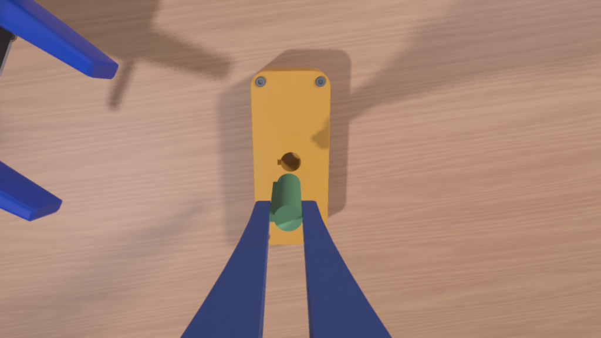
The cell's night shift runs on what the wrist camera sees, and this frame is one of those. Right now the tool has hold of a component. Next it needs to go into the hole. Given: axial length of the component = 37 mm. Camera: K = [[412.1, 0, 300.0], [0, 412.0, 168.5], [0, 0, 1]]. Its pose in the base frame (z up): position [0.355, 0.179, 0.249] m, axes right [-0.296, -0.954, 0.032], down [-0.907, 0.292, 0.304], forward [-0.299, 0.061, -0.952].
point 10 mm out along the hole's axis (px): (290, 167)
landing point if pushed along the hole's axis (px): (288, 161)

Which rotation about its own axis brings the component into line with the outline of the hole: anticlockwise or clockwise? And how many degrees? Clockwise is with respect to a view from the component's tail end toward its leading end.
anticlockwise, 0.6°
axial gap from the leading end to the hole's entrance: 37.7 mm

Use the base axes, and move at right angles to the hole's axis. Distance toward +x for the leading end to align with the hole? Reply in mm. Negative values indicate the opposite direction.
-0.7
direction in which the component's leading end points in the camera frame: [-0.02, -0.32, 0.95]
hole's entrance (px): (290, 162)

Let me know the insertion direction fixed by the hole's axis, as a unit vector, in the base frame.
[0.00, 0.00, -1.00]

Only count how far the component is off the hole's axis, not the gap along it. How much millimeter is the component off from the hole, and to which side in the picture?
1.3 mm to the left

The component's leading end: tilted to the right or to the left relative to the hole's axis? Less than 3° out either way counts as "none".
none

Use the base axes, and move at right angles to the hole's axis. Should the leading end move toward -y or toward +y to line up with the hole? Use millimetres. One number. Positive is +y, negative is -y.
-1.1

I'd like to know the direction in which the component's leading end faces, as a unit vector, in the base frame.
[0.02, -0.02, -1.00]
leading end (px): (288, 184)
